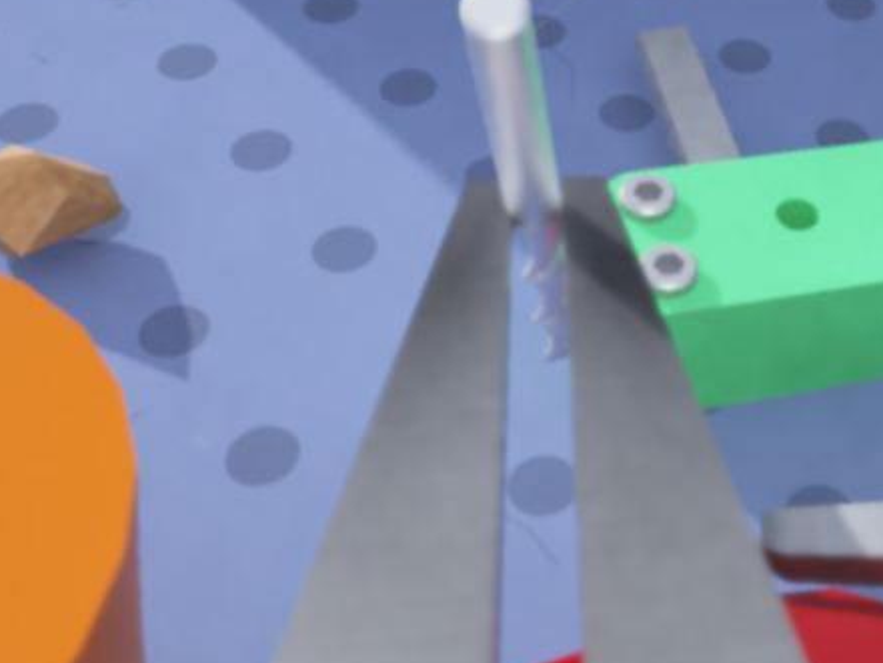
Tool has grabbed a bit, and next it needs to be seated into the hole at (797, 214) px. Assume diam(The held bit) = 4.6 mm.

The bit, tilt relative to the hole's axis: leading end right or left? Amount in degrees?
Right, 1°

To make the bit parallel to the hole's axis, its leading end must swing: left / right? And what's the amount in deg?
Left, 1°

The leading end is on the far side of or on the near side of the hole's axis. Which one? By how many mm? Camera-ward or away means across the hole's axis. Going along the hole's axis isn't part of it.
Near side, 22.9 mm

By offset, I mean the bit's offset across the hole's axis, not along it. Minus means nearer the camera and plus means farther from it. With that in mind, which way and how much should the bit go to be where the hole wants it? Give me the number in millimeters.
+22.9 mm

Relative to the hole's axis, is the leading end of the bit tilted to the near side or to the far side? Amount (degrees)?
Far side, 19°

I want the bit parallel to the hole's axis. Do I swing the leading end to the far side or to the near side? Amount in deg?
Near side, 19°
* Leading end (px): (562, 348)
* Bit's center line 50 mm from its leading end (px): (519, 132)
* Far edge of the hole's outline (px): (797, 198)
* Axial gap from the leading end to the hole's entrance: 0.7 mm
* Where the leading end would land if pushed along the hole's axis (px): (562, 352)
